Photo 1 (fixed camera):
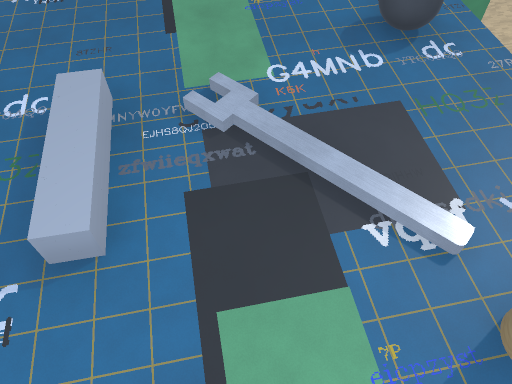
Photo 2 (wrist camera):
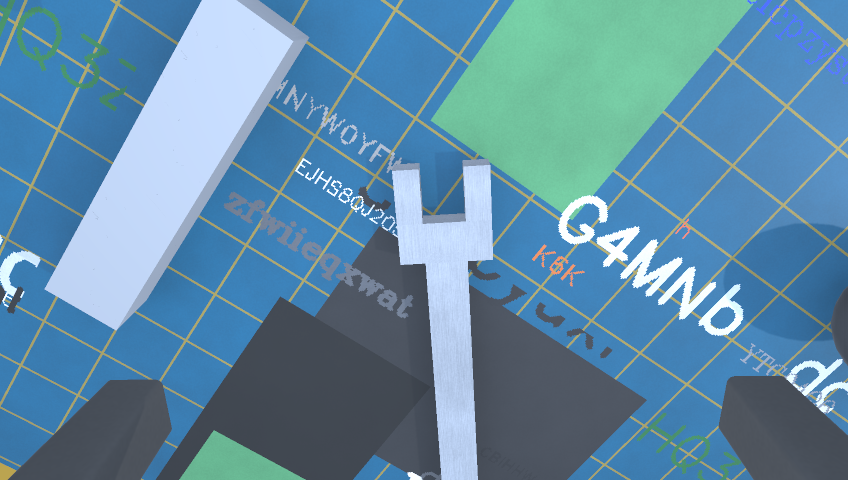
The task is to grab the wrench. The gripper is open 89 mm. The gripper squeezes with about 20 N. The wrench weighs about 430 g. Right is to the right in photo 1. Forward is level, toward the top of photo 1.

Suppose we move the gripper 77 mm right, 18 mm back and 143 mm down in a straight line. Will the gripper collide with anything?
No.
